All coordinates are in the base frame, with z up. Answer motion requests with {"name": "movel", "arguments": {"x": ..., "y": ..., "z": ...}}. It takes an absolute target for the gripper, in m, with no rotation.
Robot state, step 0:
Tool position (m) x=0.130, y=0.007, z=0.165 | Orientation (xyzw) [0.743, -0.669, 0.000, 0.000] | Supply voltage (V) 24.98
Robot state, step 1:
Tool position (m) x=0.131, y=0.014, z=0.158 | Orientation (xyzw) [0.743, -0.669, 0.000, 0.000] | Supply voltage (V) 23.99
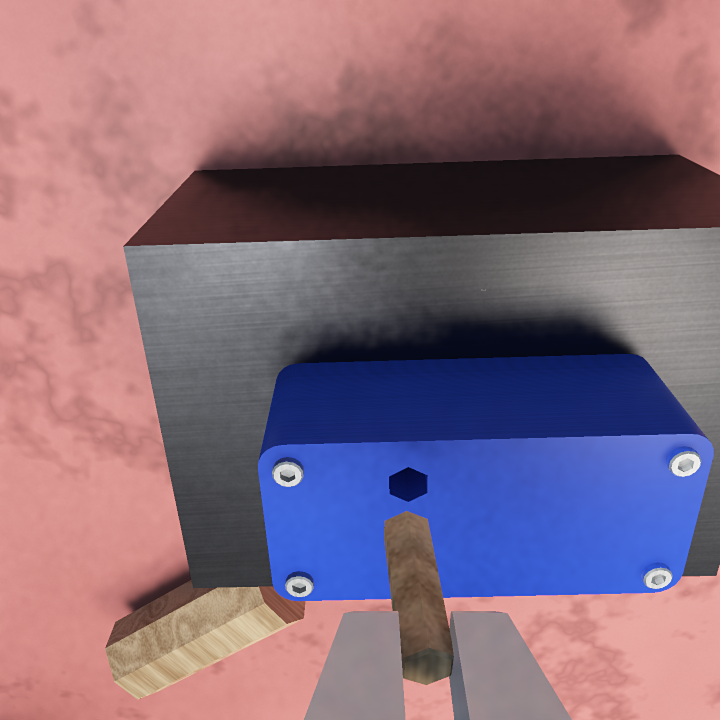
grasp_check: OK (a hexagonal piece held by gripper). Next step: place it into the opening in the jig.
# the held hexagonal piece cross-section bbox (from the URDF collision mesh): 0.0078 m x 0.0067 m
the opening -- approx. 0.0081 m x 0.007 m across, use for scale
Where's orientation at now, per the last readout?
[0.743, -0.669, 0.000, 0.000]

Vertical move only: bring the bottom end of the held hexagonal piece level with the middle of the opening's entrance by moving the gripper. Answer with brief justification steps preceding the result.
Now at x=0.131, y=0.014, z=0.158
Move by x=0.000, y=0.000, z=-0.018
x: 0.131 + 0.000 = 0.131
y: 0.014 + 0.000 = 0.014
z: 0.158 - 0.018 = 0.140
=> {"name": "movel", "arguments": {"x": 0.131, "y": 0.014, "z": 0.140}}

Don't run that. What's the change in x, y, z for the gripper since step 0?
x=0.001, y=0.007, z=-0.007
